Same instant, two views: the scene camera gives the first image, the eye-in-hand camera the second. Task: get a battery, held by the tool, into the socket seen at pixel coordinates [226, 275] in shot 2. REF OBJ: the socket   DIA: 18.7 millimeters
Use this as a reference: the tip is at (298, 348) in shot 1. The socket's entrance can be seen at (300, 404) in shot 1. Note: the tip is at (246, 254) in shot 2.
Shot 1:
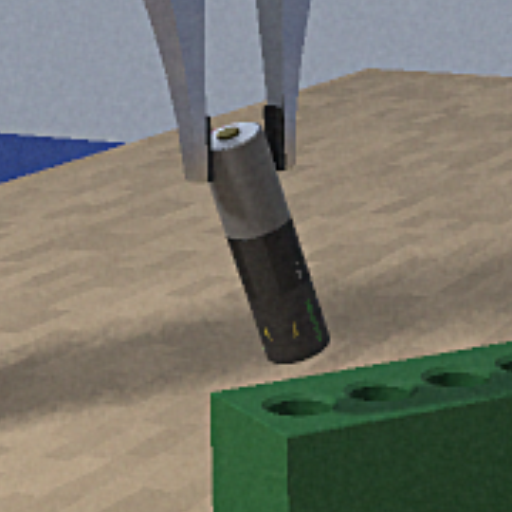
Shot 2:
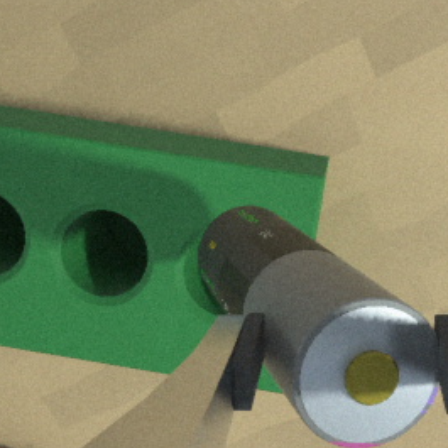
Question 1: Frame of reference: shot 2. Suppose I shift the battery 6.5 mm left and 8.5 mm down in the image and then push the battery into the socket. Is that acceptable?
Not yet. Swing the battery's back end 18.9° left, pivoting on its tip. Then make that move, and slide it straight in.
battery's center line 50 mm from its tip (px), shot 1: (245, 186)
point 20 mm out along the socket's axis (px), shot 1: (299, 336)
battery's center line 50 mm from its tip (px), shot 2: (329, 336)
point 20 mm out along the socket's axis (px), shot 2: (211, 299)
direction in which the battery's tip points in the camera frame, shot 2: [-0.24, -0.28, 0.93]
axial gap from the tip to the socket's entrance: 19.5 mm
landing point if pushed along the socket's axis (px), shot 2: (257, 236)
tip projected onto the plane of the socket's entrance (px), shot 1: (299, 415)
